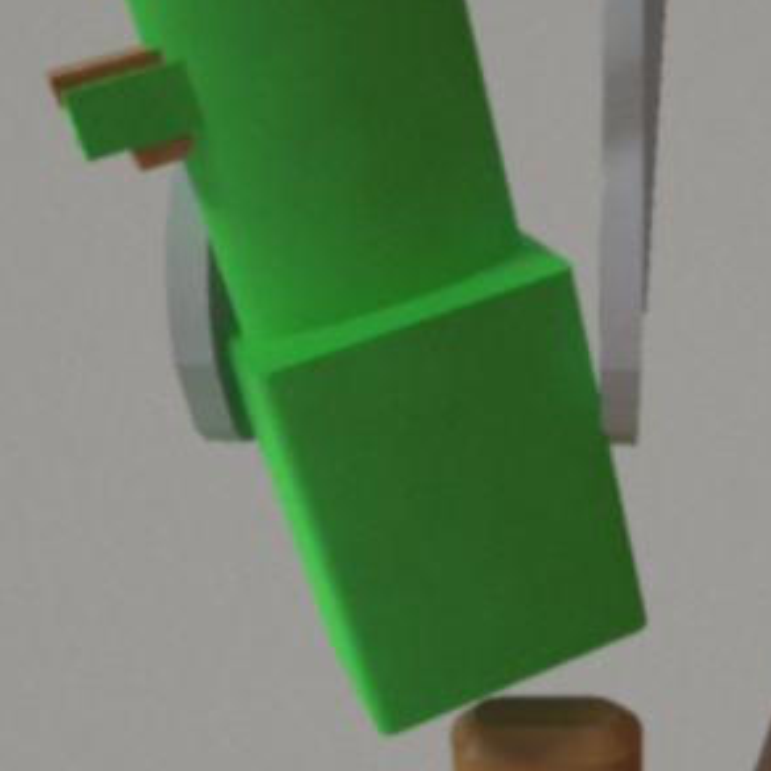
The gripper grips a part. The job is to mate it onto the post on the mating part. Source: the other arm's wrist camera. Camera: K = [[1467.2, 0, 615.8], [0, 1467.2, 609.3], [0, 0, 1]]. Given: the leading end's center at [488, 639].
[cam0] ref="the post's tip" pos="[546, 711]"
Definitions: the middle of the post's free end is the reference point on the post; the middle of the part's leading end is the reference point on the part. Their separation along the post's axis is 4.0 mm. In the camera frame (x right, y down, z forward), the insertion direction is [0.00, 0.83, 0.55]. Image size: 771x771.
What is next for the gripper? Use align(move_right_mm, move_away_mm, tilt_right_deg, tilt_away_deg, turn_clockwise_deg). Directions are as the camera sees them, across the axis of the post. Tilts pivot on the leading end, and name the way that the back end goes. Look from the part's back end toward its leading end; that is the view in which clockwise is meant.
align(3.2, -2.0, 11, -1, 25)
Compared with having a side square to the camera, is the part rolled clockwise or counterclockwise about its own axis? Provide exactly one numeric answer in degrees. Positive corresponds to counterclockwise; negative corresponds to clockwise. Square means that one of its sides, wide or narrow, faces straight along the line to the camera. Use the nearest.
12
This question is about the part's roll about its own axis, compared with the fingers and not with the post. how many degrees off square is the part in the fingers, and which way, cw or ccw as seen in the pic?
24° ccw
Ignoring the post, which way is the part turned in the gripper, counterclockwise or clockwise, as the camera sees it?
It's turned counterclockwise in the gripper.
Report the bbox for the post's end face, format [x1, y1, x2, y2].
[474, 696, 617, 727]
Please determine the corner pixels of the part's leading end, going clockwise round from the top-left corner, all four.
[331, 649], [577, 549], [653, 629], [383, 743]
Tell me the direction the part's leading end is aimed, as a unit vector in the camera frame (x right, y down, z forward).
[0.19, 0.82, 0.55]
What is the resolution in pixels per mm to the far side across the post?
10.3
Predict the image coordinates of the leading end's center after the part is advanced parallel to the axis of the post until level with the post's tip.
[491, 694]
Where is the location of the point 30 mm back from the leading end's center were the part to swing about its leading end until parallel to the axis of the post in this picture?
[457, 121]
